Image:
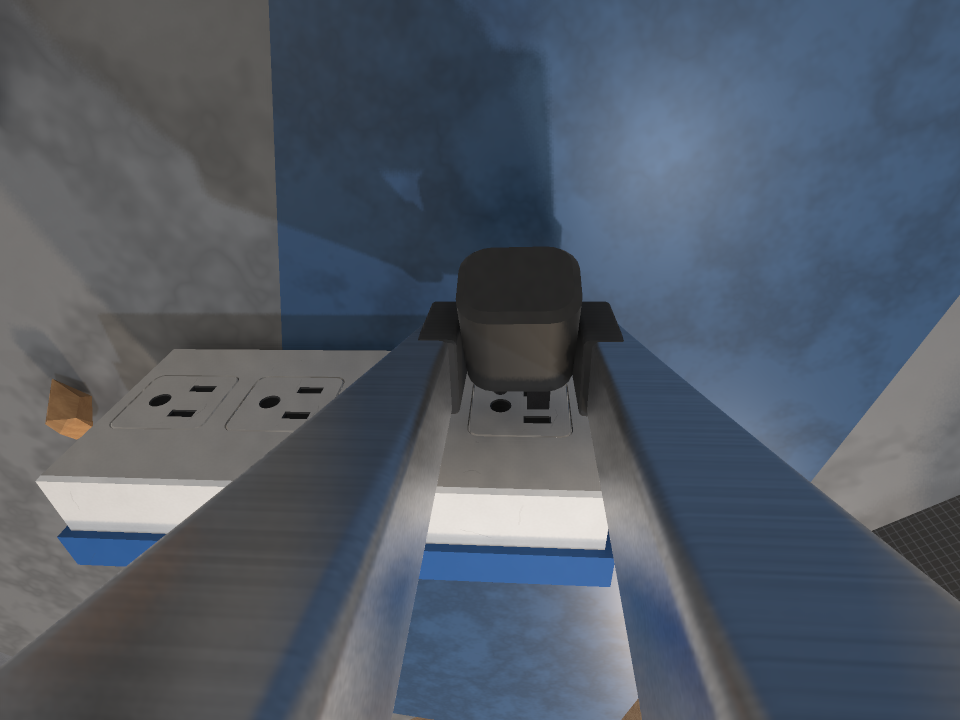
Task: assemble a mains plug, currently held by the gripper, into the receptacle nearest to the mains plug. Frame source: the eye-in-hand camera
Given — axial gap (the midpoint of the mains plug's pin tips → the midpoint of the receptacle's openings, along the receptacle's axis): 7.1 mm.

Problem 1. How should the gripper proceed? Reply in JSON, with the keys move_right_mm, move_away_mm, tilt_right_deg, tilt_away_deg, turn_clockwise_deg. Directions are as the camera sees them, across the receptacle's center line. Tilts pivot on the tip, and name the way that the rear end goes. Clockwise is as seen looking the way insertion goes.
{"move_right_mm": -0.1, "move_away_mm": 0.9, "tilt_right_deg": 1, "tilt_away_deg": 21, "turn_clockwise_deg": 0}
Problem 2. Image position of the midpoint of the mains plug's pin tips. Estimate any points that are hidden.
(520, 389)
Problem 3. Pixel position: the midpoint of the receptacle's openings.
(519, 405)
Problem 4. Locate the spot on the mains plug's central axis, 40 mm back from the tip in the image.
(518, 297)
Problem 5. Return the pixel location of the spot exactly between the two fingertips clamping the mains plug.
(519, 335)
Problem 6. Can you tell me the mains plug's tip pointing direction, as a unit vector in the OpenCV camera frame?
[0.07, 0.58, 0.81]
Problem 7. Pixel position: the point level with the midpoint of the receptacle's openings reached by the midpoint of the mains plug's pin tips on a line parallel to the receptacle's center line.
(520, 407)
